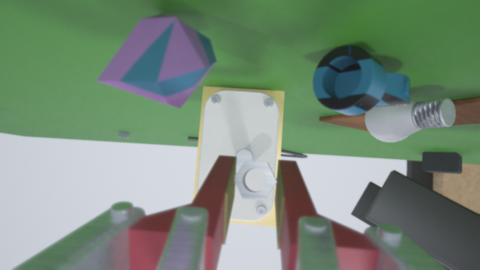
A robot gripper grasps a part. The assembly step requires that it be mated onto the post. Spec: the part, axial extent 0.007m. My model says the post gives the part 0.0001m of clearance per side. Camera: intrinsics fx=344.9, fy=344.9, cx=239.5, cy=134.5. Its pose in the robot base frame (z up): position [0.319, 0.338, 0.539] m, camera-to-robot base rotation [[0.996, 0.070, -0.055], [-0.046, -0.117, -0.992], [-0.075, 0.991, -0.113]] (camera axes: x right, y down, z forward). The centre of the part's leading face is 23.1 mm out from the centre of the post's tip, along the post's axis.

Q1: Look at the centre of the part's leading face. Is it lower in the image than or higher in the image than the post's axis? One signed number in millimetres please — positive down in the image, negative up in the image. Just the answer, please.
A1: 9.0
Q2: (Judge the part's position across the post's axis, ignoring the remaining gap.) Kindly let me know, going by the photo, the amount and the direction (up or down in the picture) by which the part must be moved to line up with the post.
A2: Up, 9.0 mm
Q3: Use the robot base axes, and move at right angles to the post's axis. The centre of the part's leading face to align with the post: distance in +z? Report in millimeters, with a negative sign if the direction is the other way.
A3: -8.6
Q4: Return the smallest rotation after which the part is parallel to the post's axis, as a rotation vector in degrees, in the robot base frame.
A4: [-1, 0, -5]
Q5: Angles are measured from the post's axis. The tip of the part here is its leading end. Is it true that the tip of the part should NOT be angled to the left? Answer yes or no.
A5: no
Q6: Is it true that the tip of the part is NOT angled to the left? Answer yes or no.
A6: yes
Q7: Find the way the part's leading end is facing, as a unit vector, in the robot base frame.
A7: [0.09, -1.00, -0.01]
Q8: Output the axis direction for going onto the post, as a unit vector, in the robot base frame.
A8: [0.00, -1.00, 0.00]
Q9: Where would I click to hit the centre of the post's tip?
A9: (244, 157)
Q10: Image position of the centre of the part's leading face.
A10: (256, 179)
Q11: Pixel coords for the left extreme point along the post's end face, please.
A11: (235, 157)
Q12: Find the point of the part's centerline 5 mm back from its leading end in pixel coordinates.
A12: (255, 180)
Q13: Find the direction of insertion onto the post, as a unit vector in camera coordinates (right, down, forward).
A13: [0.05, 0.12, 0.99]
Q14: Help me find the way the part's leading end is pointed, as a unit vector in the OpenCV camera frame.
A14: [0.14, 0.11, 0.98]
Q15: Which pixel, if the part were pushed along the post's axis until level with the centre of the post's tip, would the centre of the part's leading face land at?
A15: (256, 179)
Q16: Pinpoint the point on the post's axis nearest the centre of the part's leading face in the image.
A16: (241, 154)
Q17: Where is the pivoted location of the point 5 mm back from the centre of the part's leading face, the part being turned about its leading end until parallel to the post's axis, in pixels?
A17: (256, 179)
